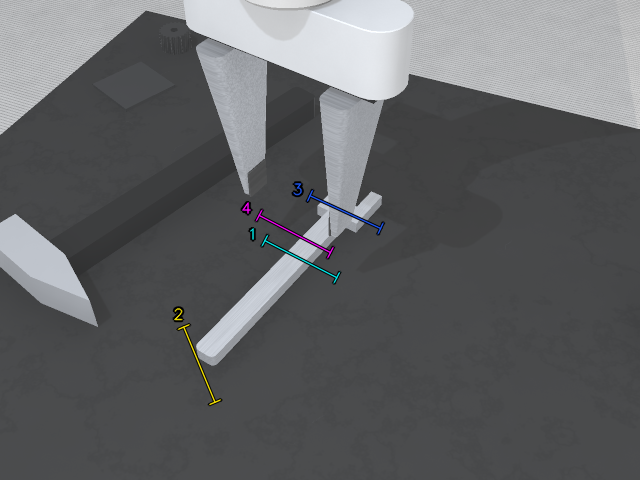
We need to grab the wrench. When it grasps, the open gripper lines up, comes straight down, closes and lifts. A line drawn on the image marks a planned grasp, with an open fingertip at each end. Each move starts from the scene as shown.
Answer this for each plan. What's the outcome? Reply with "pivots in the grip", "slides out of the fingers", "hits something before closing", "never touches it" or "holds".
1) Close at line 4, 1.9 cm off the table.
never touches it
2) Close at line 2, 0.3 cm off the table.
slides out of the fingers
